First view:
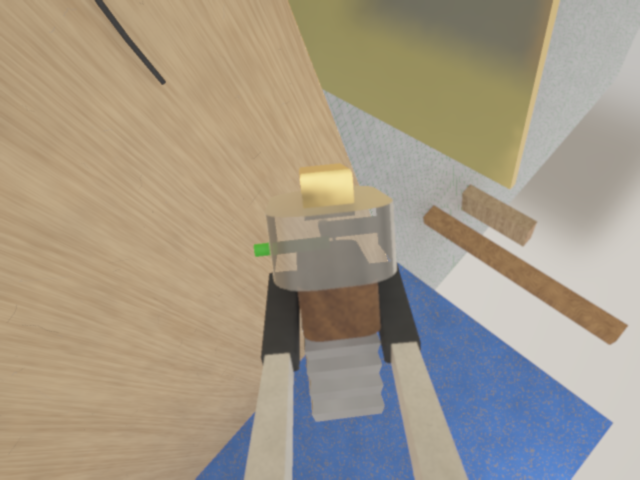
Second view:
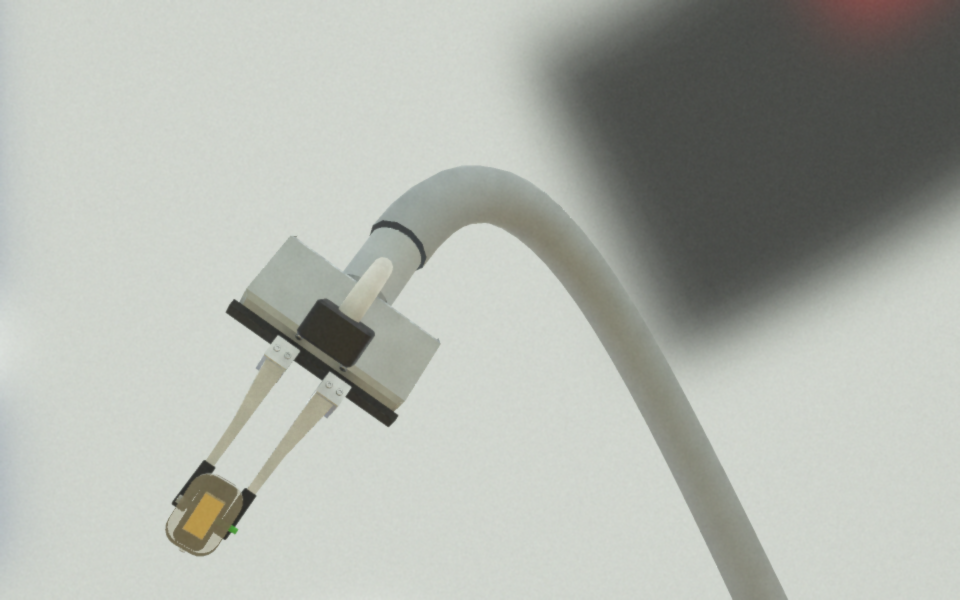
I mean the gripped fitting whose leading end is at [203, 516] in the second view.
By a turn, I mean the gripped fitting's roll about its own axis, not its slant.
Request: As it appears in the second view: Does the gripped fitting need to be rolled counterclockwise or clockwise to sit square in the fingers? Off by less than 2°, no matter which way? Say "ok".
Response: clockwise
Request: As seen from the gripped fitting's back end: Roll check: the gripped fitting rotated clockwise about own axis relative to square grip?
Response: yes
